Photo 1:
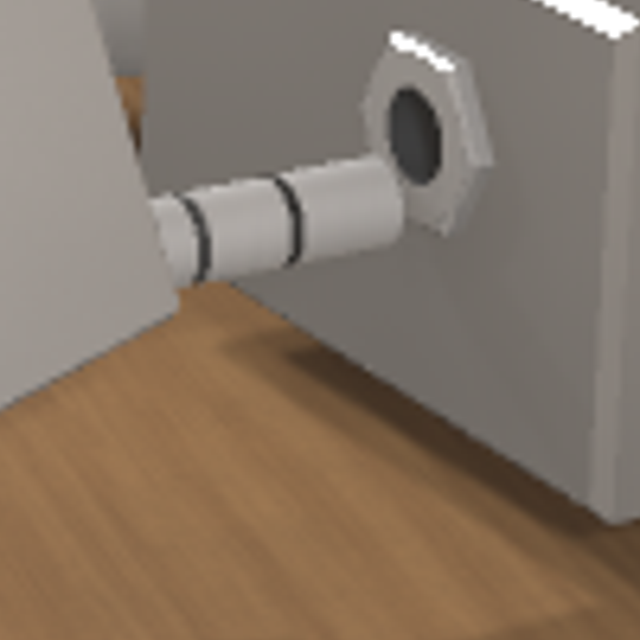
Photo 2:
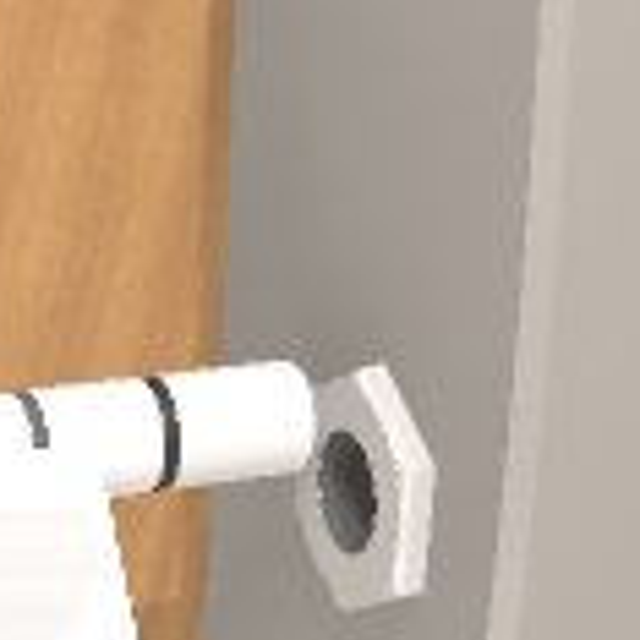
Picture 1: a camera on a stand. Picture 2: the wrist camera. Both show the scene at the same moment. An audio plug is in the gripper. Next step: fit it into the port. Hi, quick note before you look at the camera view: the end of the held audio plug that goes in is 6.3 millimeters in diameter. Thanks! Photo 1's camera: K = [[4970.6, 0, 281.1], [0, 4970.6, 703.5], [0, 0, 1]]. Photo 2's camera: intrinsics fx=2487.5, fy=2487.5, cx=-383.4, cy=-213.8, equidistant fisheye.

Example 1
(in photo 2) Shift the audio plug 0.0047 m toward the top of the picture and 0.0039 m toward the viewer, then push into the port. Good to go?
No. That move goes the wrong way. Move the audio plug 0.0047 m toward the bottom of the picture and 0.0039 m toward the viewer. Then guide it straight in.
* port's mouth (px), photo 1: (415, 136)
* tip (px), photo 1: (389, 198)
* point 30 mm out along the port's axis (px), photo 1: (38, 212)
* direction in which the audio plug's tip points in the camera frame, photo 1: [0.85, -0.22, 0.48]
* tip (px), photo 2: (303, 413)
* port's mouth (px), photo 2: (347, 492)
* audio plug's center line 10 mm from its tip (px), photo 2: (140, 435)
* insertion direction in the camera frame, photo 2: [0.98, -0.04, 0.19]
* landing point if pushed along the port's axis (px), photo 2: (305, 413)
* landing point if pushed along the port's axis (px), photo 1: (391, 198)
